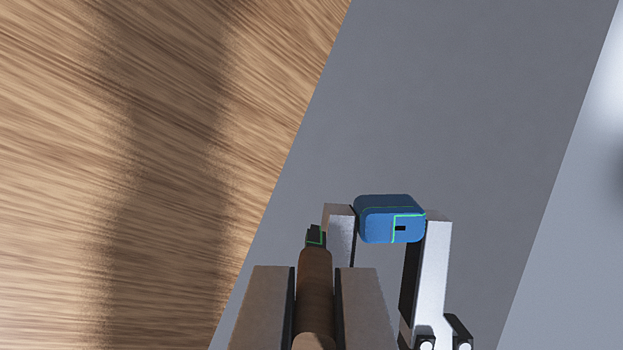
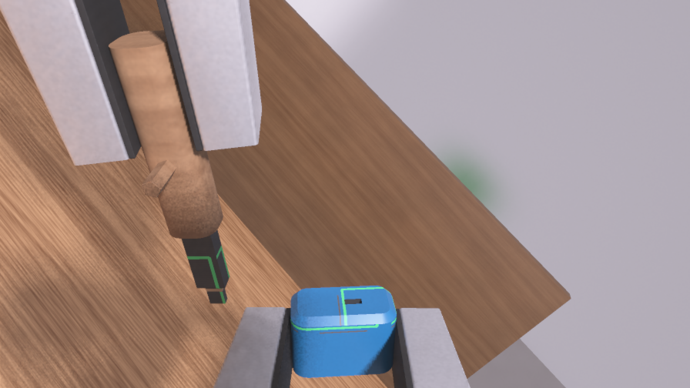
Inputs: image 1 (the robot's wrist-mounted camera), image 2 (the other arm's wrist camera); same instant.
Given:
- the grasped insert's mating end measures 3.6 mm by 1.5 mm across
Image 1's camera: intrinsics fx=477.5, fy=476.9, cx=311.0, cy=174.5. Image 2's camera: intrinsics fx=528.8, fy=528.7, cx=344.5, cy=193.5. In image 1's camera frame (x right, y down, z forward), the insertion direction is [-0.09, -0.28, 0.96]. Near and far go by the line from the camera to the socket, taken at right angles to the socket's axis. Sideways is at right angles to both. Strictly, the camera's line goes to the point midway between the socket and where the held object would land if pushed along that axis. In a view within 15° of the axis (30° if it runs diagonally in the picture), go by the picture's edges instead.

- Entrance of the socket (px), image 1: [400, 228]
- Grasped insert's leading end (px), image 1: [315, 226]
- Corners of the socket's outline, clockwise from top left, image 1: [394, 225], [405, 225], [405, 230], [394, 230]
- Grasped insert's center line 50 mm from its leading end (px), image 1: [313, 324]
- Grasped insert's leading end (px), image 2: [219, 301]
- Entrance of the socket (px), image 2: [353, 301]
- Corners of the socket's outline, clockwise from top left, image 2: [344, 299], [361, 298], [362, 303], [344, 304]
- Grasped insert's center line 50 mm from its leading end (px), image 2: [157, 87]
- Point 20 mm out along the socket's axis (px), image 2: [355, 223]
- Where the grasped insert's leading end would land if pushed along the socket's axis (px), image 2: [219, 302]
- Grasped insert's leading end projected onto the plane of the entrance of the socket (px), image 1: [315, 226]

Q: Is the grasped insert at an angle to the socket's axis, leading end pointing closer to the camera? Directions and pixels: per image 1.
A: Yes

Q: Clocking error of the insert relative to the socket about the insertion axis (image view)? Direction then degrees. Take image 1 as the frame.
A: CW 11 deg

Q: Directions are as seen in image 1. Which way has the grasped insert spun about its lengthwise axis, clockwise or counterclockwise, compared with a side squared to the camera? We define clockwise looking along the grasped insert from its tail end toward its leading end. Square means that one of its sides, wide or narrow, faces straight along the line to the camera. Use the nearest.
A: Clockwise

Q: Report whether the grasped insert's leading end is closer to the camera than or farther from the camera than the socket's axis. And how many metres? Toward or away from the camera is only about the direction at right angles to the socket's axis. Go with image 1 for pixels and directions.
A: Closer, 0.0143 m

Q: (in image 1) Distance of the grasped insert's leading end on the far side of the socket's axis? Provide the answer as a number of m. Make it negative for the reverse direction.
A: -0.0143

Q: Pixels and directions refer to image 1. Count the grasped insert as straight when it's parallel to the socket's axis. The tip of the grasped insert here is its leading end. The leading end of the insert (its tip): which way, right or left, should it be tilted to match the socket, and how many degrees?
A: Left, 8°

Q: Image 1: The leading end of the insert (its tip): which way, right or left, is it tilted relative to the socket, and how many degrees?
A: Right, 8°

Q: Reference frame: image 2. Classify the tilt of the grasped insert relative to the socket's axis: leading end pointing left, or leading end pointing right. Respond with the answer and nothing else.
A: Right

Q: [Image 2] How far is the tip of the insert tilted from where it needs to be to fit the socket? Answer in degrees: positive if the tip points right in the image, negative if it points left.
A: +6°
